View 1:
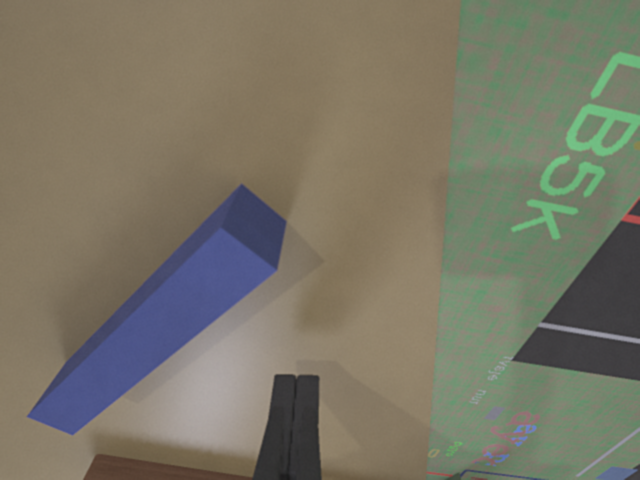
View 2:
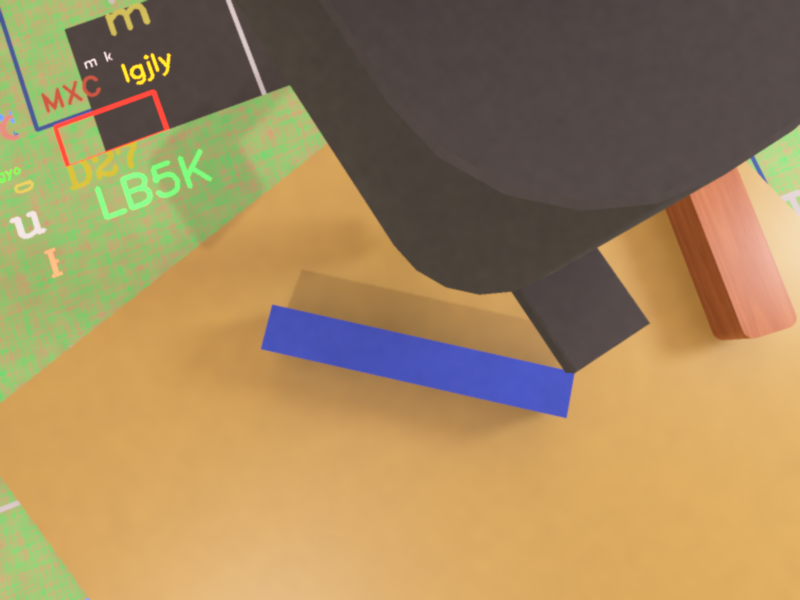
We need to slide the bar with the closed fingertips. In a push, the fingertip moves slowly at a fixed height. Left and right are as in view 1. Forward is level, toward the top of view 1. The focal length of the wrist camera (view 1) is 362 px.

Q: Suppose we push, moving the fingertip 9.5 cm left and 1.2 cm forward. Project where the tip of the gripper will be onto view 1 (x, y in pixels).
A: (38, 357)

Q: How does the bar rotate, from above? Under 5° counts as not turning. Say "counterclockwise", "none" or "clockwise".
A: clockwise
